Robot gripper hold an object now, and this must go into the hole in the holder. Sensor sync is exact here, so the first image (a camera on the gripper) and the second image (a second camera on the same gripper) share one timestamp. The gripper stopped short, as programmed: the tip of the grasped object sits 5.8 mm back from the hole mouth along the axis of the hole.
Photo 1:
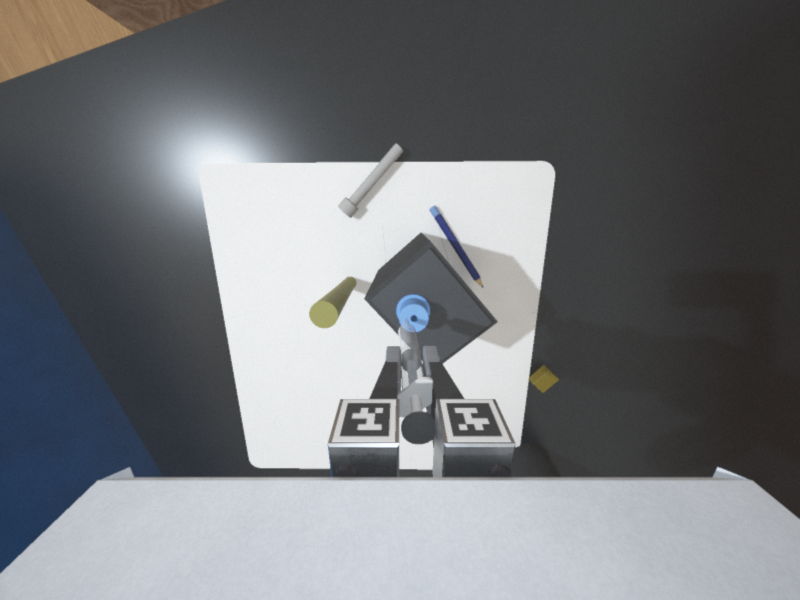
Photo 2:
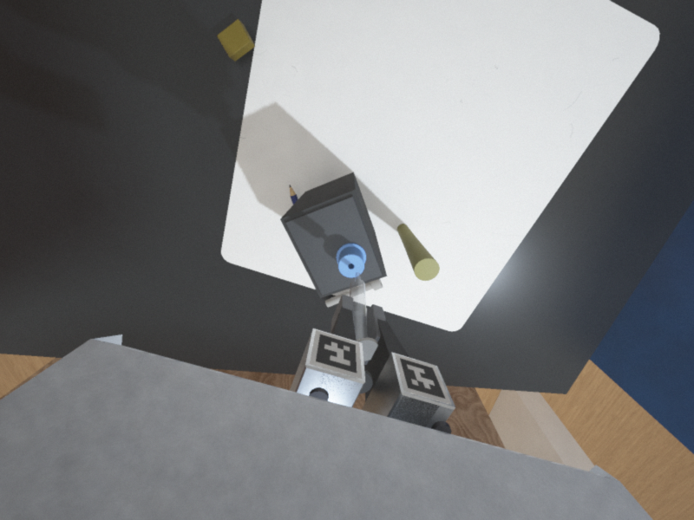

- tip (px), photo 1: (405, 320)
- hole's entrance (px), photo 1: (414, 318)
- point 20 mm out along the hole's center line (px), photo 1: (415, 330)
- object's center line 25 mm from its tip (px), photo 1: (407, 338)
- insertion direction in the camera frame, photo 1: [0.01, -0.27, 0.96]
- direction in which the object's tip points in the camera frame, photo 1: [-0.03, -0.30, 0.95]
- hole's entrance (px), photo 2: (351, 266)
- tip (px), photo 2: (357, 273)
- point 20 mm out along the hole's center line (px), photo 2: (351, 280)
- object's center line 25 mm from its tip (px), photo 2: (357, 292)
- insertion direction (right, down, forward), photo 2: [0.01, -0.42, 0.91]
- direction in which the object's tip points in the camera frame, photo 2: [0.04, -0.38, 0.92]
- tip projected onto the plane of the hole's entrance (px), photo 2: (357, 270)
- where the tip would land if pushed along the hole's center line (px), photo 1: (405, 316)
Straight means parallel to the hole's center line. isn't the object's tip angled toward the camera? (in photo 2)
no
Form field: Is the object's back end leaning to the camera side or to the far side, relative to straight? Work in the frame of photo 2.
The back end leans 3° to the camera side.
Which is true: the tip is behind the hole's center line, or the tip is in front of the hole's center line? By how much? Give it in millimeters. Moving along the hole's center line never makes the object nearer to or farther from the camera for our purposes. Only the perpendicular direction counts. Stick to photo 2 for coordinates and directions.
2.9 mm behind
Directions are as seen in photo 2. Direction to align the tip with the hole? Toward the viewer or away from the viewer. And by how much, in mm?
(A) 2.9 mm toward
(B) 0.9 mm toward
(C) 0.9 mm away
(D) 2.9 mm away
A
